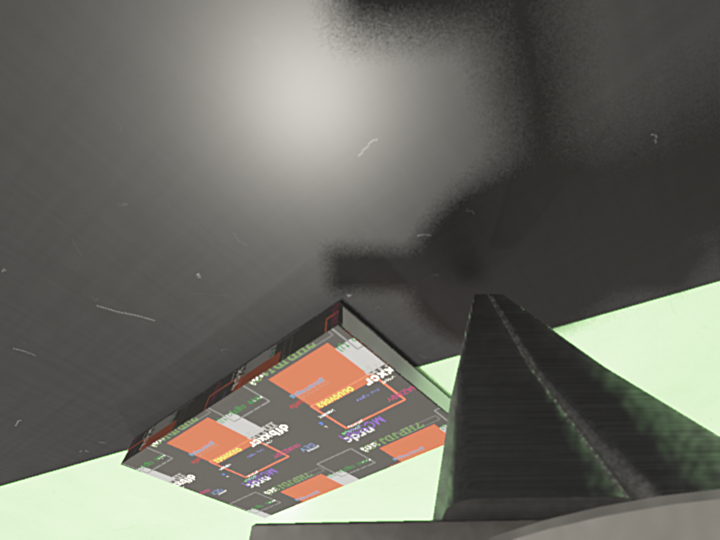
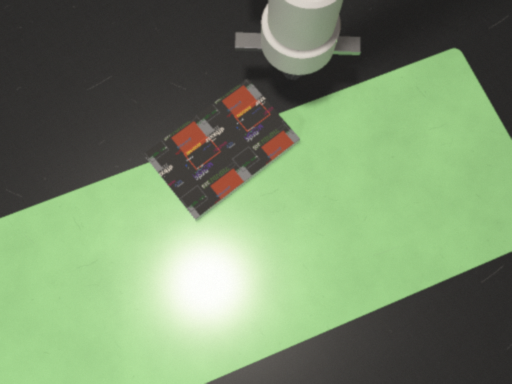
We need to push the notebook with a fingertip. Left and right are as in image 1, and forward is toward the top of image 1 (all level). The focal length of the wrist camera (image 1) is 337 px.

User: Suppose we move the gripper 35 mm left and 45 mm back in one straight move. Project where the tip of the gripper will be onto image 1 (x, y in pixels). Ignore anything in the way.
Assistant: (369, 391)

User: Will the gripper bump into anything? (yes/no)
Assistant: yes
